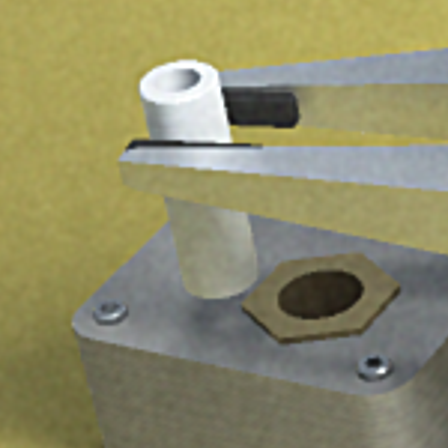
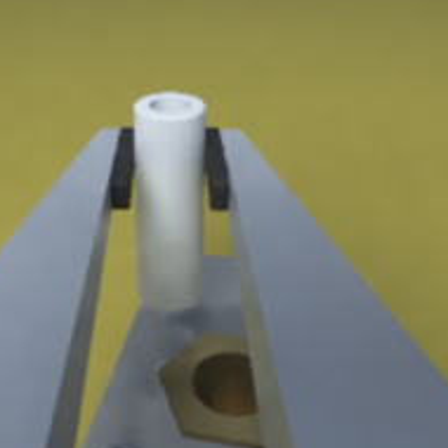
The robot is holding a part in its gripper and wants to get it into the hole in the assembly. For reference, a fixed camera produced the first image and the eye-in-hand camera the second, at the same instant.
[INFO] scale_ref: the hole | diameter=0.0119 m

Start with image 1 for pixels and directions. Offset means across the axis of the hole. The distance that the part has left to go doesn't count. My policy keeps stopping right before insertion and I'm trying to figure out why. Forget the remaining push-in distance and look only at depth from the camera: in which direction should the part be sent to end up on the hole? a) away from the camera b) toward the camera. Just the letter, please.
a
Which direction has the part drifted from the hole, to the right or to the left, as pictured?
It has drifted to the left.
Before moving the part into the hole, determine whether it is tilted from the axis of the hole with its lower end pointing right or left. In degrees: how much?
0.0 degrees
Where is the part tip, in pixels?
(221, 276)
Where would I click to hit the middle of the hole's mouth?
(320, 294)
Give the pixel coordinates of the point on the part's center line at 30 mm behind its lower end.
(178, 81)
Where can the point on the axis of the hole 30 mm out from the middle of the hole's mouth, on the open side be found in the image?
(282, 104)
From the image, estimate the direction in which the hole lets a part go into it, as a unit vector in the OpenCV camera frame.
[0.08, 0.78, 0.62]
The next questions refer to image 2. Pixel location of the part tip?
(169, 289)
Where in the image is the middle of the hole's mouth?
(232, 382)
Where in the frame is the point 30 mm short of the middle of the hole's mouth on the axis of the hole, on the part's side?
(239, 192)
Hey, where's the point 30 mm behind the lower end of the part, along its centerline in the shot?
(170, 105)
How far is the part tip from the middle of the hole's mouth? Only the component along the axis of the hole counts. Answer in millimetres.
8.4 mm
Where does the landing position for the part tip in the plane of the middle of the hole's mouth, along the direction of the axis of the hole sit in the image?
(169, 335)
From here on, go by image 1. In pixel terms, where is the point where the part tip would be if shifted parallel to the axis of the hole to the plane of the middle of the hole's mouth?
(233, 328)
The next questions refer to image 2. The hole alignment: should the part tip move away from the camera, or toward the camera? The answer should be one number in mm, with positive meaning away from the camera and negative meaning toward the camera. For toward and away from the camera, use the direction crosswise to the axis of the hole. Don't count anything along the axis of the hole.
-8.9
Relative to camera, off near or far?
Far
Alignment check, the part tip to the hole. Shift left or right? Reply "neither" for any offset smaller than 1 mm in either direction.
Right
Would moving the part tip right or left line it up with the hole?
Right
